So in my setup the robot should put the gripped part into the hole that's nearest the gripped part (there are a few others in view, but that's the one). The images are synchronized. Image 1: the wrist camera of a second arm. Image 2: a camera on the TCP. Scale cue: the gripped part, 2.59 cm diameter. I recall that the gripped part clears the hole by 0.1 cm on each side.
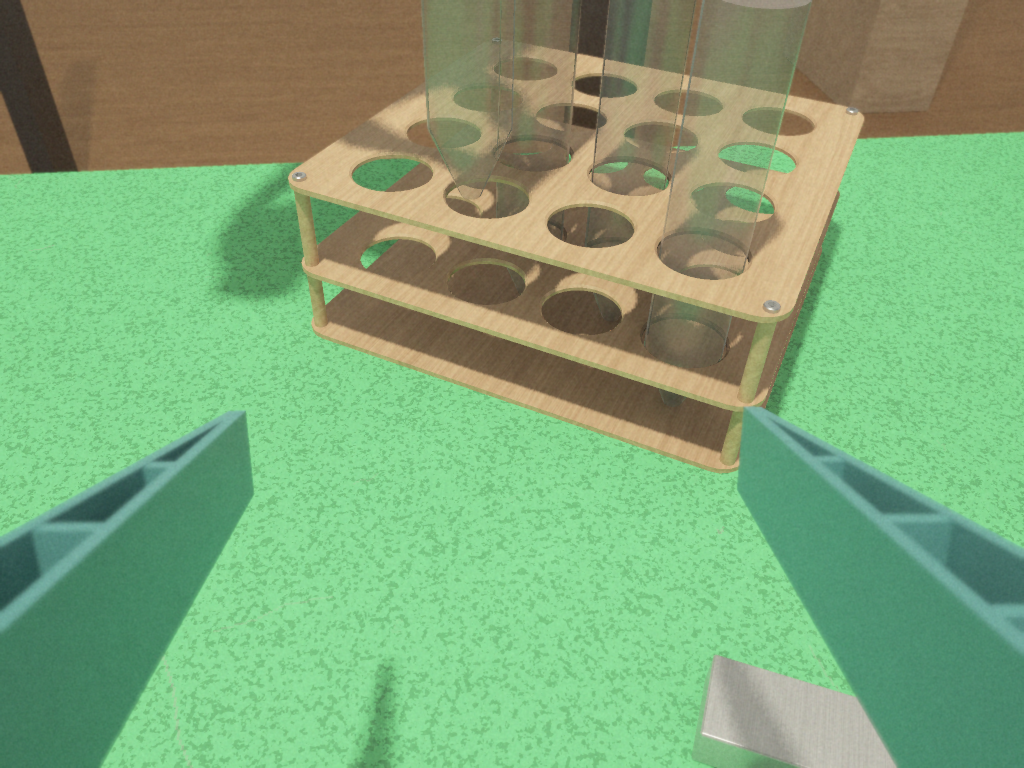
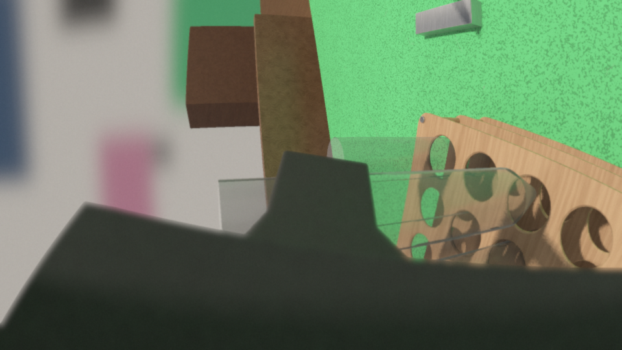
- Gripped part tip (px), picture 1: [471, 194]
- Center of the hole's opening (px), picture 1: [487, 196]
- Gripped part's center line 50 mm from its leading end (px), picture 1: [468, 35]
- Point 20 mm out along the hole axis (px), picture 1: [488, 138]
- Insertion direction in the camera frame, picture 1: [-0.03, 0.75, 0.66]
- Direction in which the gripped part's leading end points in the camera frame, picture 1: [-0.02, 0.75, 0.67]
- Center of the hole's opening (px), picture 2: [526, 204]
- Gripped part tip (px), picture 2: [531, 193]
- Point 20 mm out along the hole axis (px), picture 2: [502, 209]
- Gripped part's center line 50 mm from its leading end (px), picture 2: [459, 203]
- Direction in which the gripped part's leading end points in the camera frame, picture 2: [0.95, -0.04, 0.30]
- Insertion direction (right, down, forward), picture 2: [0.95, -0.05, 0.29]
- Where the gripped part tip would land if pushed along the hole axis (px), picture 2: [534, 192]
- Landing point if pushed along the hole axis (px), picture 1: [471, 203]

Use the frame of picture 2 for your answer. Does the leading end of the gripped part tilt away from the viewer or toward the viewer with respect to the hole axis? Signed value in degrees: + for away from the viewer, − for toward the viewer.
+1

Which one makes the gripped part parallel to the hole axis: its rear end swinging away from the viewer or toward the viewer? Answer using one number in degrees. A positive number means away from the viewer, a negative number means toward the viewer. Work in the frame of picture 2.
+1

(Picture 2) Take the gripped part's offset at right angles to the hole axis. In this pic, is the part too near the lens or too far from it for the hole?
Too near

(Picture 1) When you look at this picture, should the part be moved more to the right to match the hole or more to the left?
right
